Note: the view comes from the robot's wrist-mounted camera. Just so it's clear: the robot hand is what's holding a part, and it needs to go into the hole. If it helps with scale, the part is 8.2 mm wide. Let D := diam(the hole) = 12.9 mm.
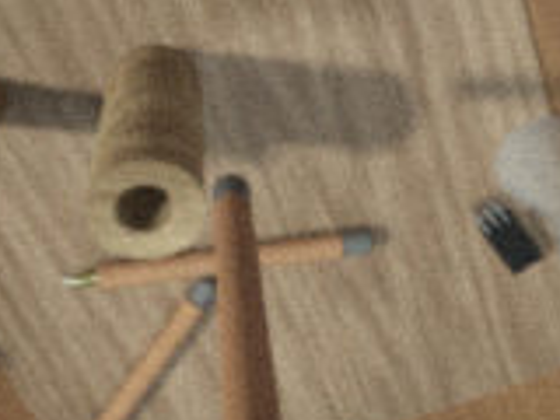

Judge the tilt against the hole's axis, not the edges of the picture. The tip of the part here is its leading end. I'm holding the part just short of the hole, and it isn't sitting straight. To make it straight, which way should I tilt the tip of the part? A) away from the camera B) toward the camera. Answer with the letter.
B
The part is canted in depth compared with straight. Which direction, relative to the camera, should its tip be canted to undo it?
Toward the camera
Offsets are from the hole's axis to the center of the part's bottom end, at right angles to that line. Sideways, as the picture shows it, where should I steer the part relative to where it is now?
Further left
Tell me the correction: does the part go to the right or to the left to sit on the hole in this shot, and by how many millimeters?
To the left, 18.9 millimeters
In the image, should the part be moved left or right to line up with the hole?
Left
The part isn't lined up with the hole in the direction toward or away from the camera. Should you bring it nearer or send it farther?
Farther
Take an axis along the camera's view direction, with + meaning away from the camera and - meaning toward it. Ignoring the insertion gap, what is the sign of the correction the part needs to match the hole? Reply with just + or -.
+
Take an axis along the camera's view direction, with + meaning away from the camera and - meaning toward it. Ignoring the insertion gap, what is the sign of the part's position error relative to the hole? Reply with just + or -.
-
